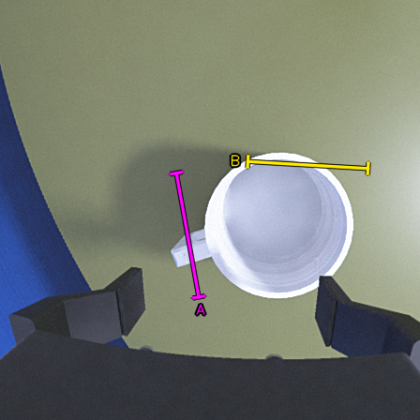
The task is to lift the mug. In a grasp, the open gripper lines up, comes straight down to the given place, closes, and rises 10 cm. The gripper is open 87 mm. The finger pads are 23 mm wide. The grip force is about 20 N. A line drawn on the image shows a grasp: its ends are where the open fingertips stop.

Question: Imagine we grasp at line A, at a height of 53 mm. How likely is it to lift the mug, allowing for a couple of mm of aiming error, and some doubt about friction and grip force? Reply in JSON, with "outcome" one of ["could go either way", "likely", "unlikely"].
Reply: {"outcome": "likely"}
